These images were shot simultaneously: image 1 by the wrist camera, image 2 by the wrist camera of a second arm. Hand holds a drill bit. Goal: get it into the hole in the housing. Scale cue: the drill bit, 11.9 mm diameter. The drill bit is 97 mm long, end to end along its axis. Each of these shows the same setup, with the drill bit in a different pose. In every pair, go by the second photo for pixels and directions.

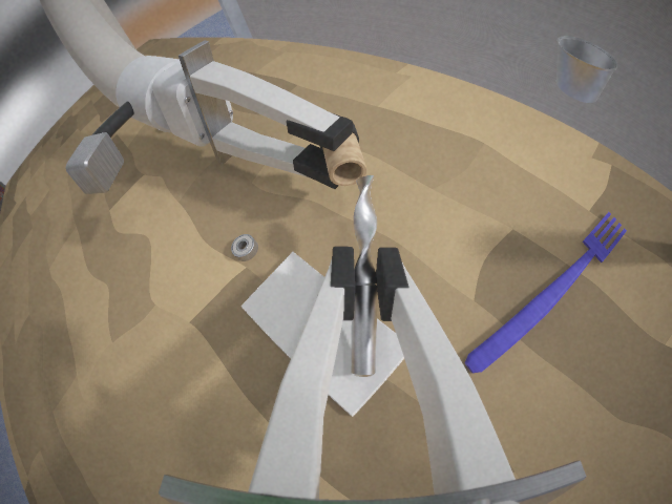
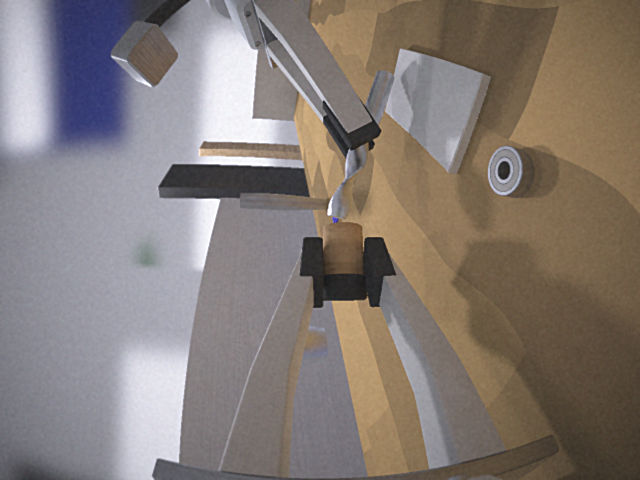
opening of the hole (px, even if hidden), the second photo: (342, 227)
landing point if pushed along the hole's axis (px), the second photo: (336, 230)
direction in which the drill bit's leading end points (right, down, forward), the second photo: [-0.34, 0.94, -0.02]

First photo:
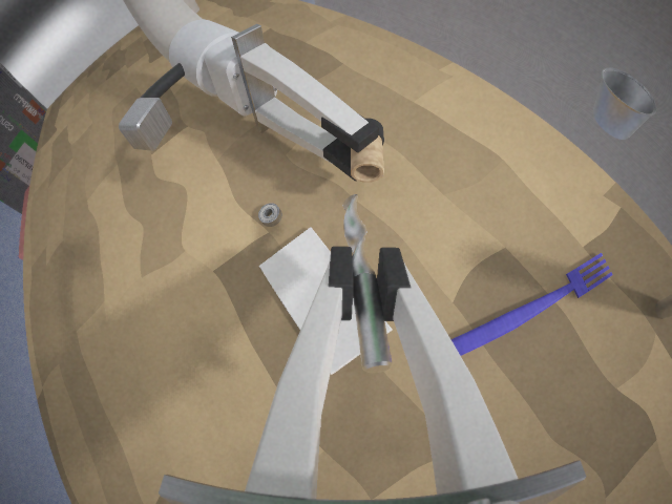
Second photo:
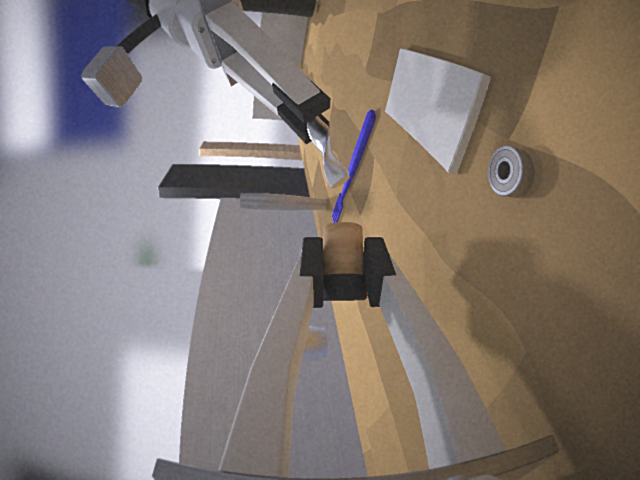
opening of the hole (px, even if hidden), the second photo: (342, 227)
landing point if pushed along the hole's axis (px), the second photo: (341, 221)
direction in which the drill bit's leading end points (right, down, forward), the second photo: [0.30, 0.90, -0.32]

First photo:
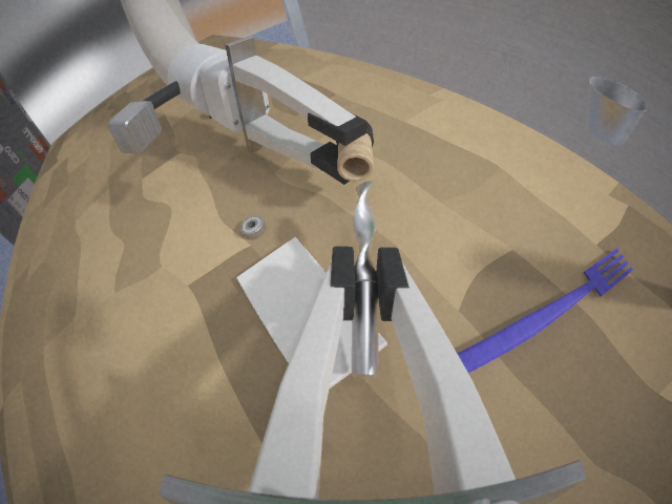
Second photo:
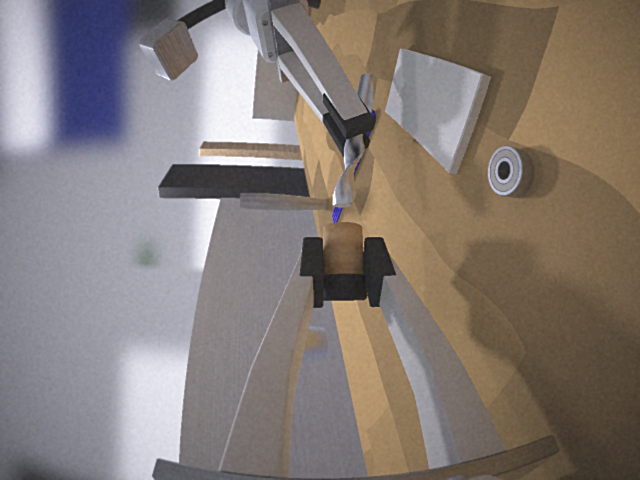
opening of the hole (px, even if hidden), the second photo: (342, 227)
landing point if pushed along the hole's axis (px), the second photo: (342, 229)
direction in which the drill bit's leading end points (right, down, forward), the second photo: [-0.22, 0.95, -0.22]

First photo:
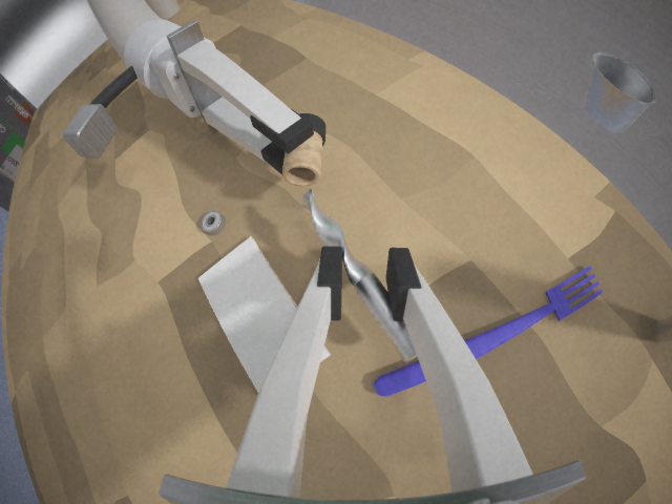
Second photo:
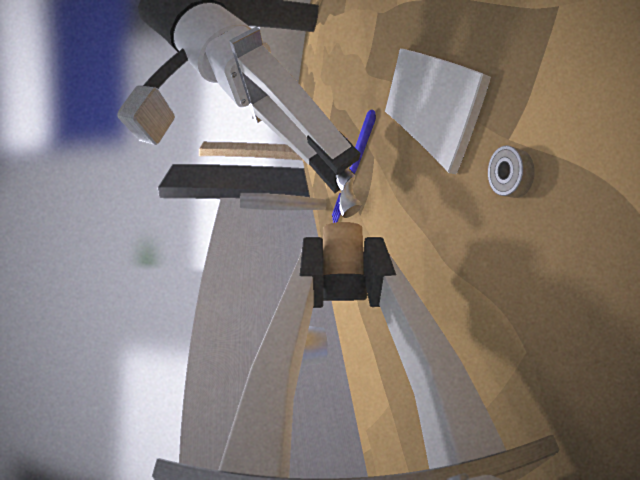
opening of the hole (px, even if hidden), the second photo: (342, 227)
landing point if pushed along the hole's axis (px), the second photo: (352, 228)
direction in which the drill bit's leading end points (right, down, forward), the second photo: [0.01, 0.69, -0.73]

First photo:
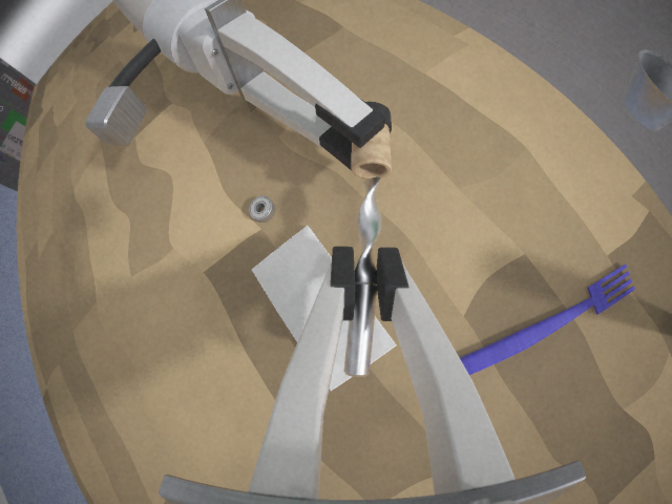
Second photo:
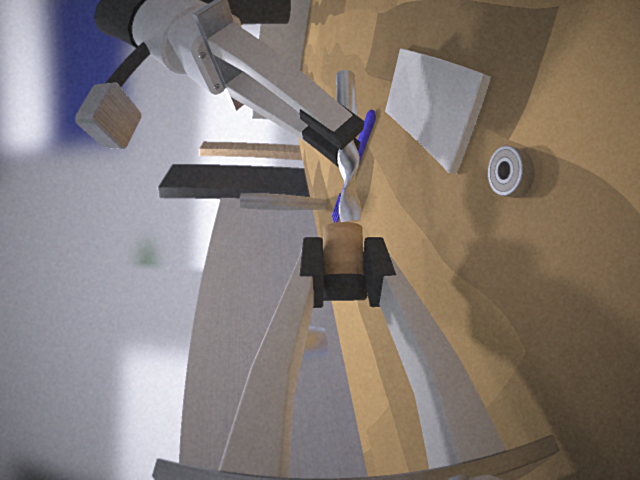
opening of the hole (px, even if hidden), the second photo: (342, 227)
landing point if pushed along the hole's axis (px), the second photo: (350, 227)
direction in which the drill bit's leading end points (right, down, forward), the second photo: [0.00, 0.99, -0.15]

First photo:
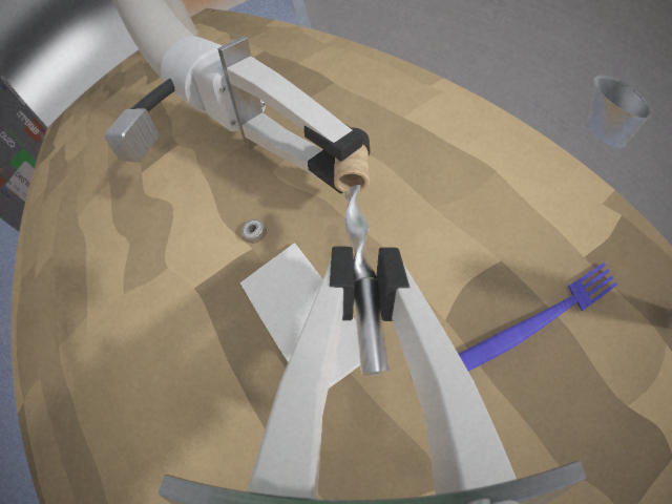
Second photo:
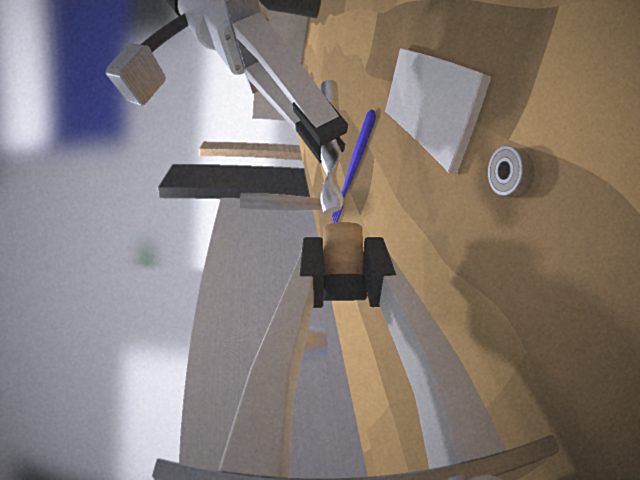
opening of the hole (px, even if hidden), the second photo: (342, 227)
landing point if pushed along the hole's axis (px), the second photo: (332, 227)
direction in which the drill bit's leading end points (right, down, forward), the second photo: [0.00, 0.95, -0.33]
